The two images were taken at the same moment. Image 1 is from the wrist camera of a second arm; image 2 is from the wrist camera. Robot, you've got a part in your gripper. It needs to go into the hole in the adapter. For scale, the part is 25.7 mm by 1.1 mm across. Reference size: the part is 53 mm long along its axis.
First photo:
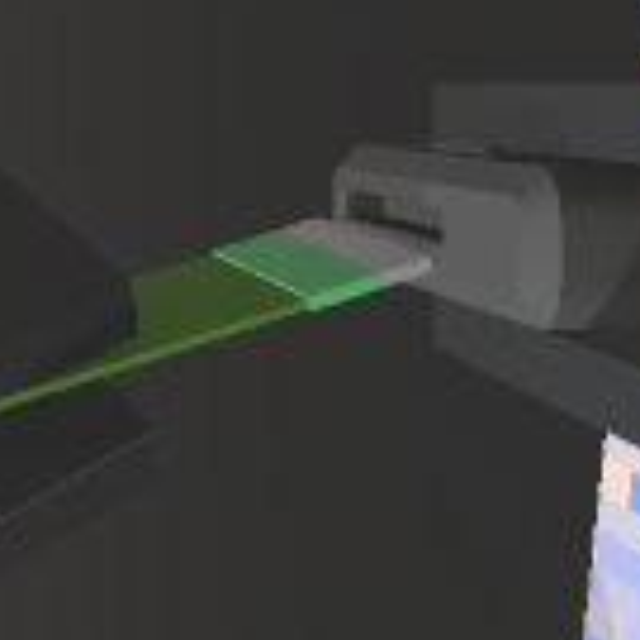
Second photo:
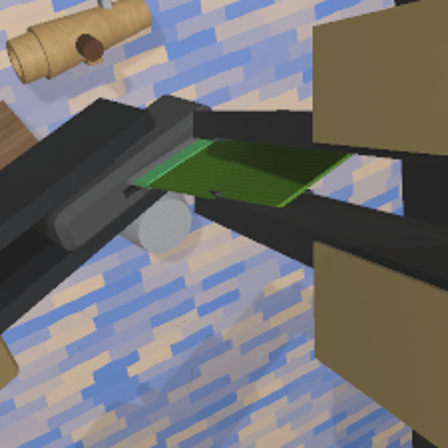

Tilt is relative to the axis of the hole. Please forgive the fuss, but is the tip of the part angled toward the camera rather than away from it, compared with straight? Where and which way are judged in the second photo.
No
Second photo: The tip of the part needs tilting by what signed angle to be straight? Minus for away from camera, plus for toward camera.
+14°
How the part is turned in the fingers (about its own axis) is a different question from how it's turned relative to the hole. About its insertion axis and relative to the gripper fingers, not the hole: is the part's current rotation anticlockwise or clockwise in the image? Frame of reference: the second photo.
anticlockwise
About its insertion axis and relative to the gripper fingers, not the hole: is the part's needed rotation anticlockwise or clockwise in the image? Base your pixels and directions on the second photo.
clockwise
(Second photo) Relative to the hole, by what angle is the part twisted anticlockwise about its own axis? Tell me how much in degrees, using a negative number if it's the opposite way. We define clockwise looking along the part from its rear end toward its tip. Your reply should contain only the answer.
-3
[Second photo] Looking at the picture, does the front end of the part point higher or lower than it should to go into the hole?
lower
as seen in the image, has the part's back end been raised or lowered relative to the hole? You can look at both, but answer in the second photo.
it's been raised.
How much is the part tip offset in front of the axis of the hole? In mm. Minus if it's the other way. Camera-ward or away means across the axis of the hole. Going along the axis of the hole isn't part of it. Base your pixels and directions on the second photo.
1.4
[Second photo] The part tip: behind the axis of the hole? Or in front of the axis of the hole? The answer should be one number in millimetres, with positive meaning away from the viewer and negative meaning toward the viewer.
-1.4
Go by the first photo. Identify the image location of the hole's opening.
x=387, y=213
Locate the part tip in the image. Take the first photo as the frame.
x=370, y=242
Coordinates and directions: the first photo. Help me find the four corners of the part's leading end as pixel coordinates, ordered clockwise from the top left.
x=317, y=217, x=430, y=257, x=433, y=270, x=320, y=229
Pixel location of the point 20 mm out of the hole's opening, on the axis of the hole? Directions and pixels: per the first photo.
x=145, y=216
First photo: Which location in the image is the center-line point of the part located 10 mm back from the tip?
x=257, y=278
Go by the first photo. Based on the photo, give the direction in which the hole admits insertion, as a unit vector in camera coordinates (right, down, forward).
[0.98, 0.00, 0.19]
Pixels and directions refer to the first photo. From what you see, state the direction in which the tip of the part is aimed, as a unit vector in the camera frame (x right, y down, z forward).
[0.93, -0.27, 0.24]
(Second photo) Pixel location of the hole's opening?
x=168, y=162
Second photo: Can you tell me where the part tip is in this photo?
x=170, y=153
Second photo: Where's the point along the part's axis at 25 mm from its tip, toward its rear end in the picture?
x=233, y=160
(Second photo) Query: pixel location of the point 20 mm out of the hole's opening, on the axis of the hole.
x=229, y=186
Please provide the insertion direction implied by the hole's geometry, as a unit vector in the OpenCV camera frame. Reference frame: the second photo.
[-0.58, -0.19, 0.79]
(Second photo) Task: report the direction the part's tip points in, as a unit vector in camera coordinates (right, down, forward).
[-0.42, 0.00, 0.91]
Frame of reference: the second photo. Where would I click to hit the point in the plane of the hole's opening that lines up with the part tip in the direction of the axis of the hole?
x=167, y=152
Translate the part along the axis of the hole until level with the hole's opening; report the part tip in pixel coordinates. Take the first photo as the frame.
x=384, y=241
